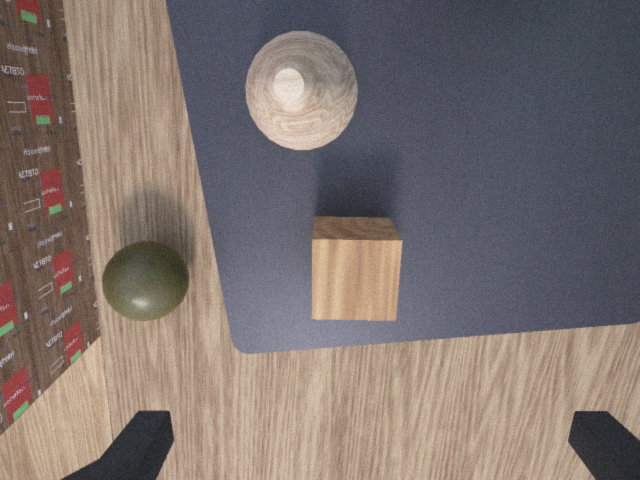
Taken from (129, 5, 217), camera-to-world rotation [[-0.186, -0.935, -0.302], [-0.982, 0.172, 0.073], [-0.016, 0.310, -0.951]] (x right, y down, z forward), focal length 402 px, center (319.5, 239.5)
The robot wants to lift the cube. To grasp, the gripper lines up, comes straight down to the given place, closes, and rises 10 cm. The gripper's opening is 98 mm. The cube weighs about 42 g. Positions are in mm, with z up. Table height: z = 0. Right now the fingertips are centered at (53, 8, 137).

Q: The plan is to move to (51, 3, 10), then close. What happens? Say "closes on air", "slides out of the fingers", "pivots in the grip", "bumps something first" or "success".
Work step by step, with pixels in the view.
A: Open fingertips: (267, 255) and (445, 253)
Their height above the table: 10 mm
Way in: clear.
The fingers overlap it by 32 mm from their tips.
Width at the pads: 42 mm
Once gripped, the pads press on it head-on.
Weight: about 42 g
Center of mass: (352, 265), 2 mm horizontally from the middle of where it's gripped
The pads can hold that.
Answer: success

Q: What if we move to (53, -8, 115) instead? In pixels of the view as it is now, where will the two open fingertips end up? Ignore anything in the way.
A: (251, 362) and (583, 362)

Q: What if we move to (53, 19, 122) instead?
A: (152, 392) and (498, 392)

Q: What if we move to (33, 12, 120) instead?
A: (197, 438) and (521, 438)

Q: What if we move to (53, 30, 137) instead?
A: (86, 438) and (477, 439)
